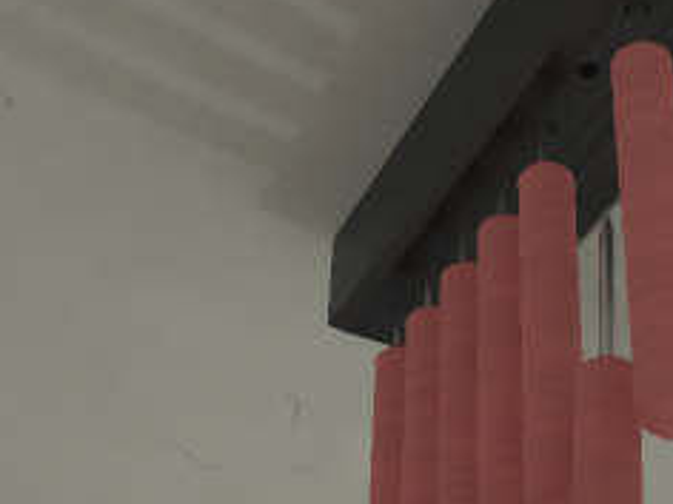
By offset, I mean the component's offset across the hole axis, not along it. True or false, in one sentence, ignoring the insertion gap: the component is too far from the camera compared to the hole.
True, it is too far from the camera.
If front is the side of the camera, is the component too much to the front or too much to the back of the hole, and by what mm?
Too much to the back, 5 mm.
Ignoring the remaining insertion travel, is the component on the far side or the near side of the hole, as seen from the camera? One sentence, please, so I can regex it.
It is on the far side.
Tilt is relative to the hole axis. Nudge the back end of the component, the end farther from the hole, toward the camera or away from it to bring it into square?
Away from it
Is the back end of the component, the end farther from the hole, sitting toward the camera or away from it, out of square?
Toward the camera
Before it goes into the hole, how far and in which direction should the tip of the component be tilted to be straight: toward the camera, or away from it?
8.2° toward the camera
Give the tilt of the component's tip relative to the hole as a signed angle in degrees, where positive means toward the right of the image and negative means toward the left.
+2.5°
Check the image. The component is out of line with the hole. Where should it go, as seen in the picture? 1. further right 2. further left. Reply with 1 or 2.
2
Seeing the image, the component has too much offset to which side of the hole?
The right
